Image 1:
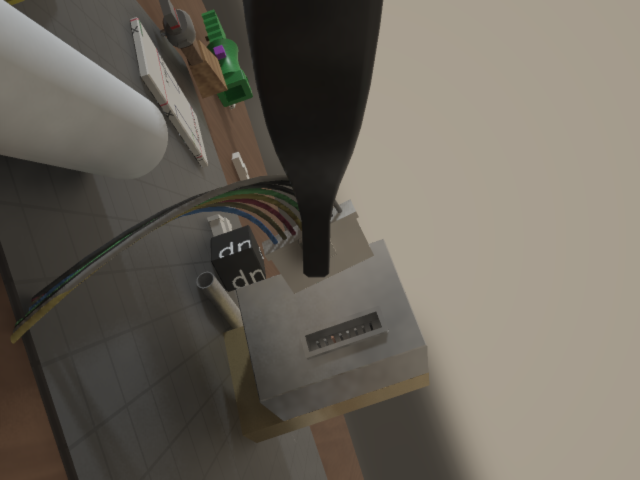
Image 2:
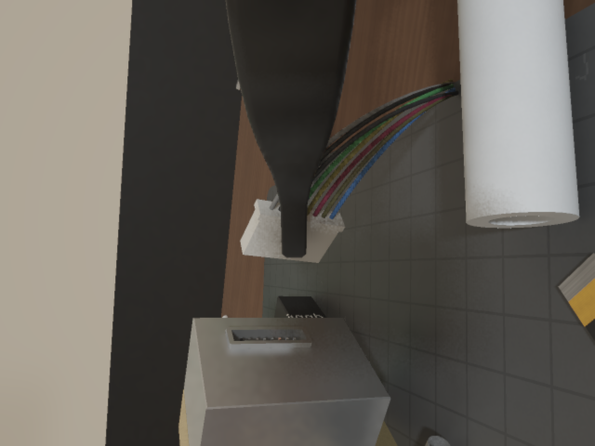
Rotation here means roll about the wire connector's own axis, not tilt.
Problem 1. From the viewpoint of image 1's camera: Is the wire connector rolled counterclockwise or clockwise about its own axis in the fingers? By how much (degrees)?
13° counterclockwise
